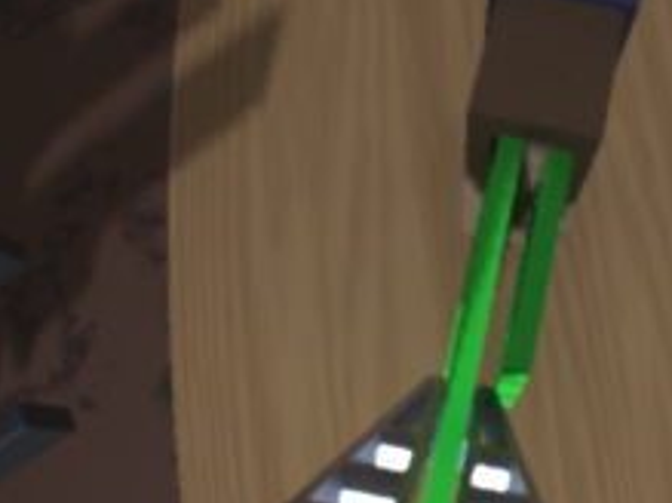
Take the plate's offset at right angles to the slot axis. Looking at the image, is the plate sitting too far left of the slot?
No
